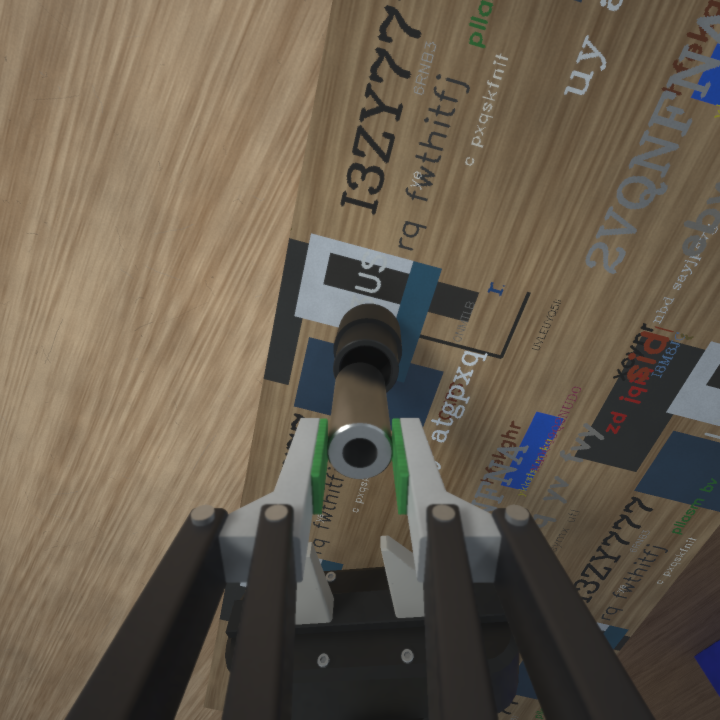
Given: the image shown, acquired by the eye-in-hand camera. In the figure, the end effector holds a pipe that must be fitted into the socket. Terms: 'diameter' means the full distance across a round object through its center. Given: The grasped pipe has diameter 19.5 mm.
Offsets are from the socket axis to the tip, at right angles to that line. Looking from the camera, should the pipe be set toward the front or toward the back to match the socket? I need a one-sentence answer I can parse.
It should be set toward the front.
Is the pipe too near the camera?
No
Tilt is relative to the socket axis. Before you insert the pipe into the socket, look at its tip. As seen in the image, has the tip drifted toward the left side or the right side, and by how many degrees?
The left side, 3 degrees
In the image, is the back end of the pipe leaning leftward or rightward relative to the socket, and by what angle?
Rightward, 3°
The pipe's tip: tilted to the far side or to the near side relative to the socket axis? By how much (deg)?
2° to the far side
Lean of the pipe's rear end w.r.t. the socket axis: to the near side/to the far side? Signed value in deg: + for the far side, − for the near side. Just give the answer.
-2
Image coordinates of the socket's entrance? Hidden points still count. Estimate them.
(365, 370)
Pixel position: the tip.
(360, 385)
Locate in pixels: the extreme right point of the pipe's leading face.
(384, 387)
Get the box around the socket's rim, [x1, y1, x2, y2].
[340, 346, 391, 392]
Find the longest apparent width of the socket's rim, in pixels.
51
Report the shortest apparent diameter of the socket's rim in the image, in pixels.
46
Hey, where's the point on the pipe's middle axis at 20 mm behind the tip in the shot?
(360, 410)
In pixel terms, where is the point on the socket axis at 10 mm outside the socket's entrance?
(364, 381)
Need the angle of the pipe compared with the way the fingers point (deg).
0
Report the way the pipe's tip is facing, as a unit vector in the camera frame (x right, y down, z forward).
[0.00, -0.38, 0.93]
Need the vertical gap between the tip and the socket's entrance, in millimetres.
2.5
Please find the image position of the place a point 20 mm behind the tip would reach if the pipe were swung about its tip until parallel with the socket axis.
(357, 411)
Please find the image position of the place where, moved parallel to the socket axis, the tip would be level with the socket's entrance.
(360, 382)
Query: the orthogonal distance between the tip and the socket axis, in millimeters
5.8
